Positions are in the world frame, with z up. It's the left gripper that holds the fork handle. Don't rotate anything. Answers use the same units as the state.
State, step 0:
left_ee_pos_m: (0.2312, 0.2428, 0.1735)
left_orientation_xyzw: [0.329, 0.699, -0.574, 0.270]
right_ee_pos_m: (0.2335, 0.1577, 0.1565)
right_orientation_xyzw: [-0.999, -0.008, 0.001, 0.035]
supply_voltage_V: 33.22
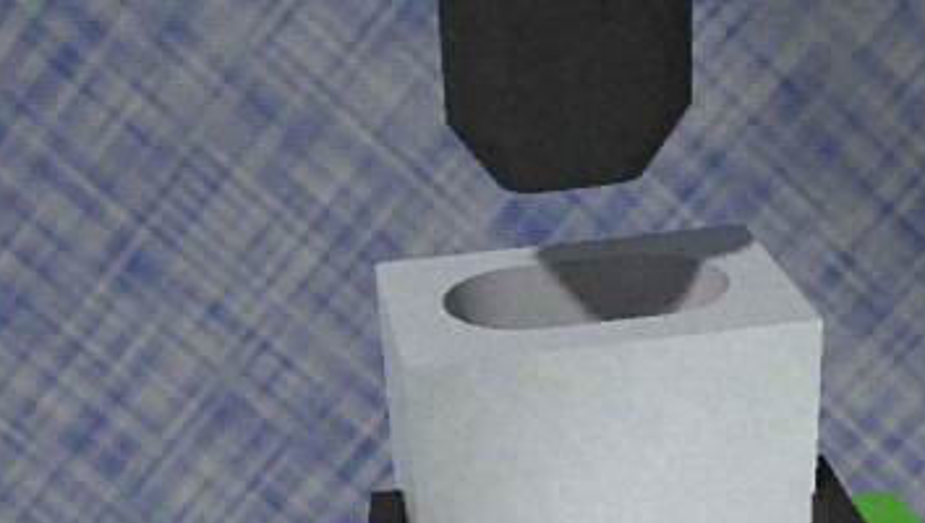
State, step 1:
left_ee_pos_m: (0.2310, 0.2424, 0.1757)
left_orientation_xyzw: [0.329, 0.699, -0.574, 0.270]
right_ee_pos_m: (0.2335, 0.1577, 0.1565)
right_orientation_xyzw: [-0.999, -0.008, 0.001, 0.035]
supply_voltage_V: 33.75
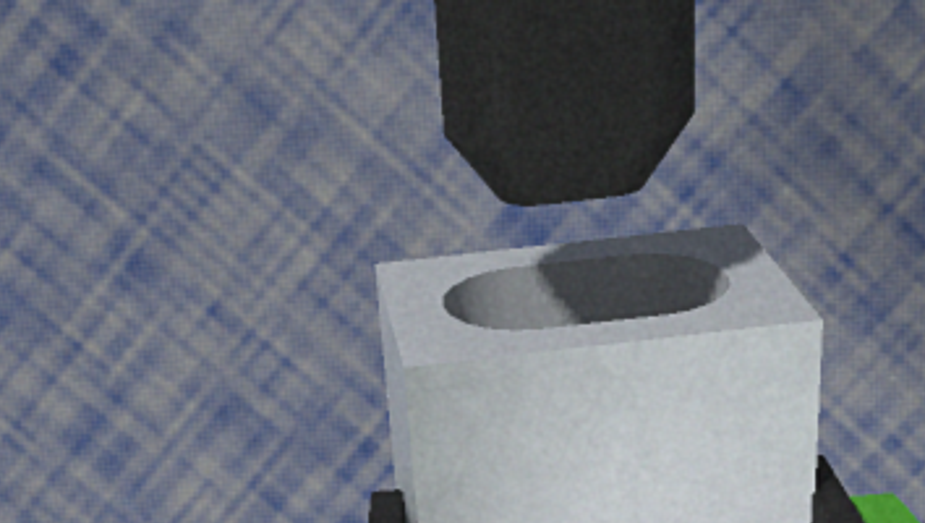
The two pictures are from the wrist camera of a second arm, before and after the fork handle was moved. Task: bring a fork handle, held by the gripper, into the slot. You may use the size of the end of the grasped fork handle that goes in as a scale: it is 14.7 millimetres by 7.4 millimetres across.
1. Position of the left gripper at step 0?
(0.2312, 0.2428, 0.1735)
